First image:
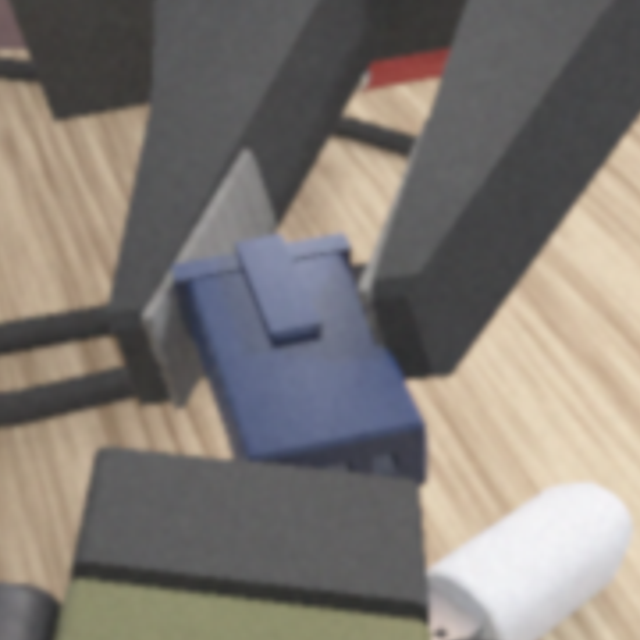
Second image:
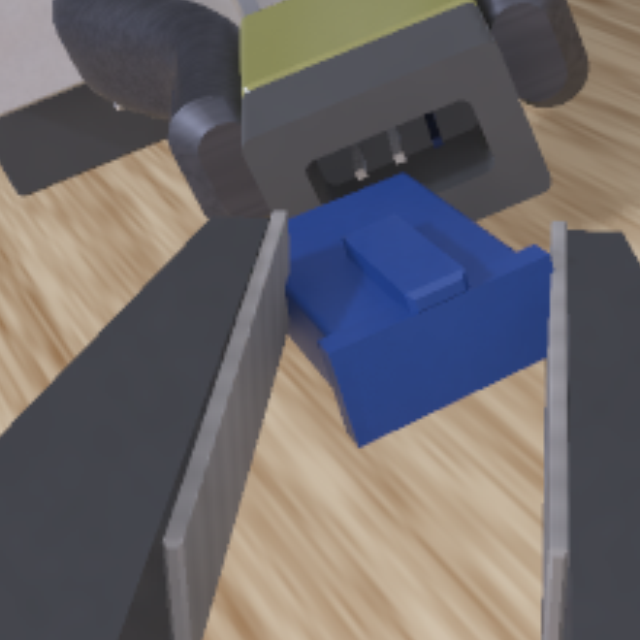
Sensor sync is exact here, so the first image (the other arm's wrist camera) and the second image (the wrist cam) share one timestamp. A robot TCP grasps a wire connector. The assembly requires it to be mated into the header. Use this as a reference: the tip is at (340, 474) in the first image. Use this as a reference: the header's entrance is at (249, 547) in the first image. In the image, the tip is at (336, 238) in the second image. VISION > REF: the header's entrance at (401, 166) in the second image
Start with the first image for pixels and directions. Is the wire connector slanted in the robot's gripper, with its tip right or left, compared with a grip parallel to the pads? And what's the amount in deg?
right, 26.0°
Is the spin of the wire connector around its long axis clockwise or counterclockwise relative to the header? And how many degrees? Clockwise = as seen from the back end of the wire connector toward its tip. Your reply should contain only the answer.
clockwise, 7.8°
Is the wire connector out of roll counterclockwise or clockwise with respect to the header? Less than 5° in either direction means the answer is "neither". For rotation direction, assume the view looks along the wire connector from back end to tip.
clockwise
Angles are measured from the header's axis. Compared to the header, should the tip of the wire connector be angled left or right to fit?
Left.
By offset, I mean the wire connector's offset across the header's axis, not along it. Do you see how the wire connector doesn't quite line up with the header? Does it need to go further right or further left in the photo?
It needs to go further left.
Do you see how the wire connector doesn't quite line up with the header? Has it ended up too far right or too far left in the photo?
It's ended up too far right.
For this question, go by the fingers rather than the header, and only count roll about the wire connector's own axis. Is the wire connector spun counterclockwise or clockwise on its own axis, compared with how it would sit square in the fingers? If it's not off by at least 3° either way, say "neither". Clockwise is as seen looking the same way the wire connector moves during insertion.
counterclockwise
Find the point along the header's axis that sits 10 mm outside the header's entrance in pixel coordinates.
(257, 438)
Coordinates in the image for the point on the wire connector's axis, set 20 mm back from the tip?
(263, 287)
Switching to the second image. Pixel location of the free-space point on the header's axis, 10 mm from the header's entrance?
(417, 227)
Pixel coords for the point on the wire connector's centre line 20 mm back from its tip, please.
(450, 343)
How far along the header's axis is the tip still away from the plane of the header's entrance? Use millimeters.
7 mm
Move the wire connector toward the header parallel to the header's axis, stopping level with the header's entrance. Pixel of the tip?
(329, 194)
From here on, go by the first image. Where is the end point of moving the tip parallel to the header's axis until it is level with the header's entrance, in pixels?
(340, 556)
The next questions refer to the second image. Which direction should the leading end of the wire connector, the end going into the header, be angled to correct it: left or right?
right
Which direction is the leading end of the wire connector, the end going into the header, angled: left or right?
left
